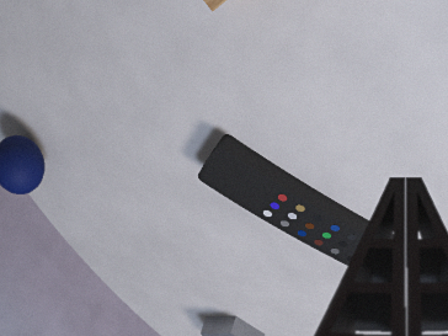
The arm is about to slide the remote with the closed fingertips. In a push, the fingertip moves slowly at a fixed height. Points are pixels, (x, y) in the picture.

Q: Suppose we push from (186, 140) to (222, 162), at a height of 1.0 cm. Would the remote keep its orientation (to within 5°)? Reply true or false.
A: true
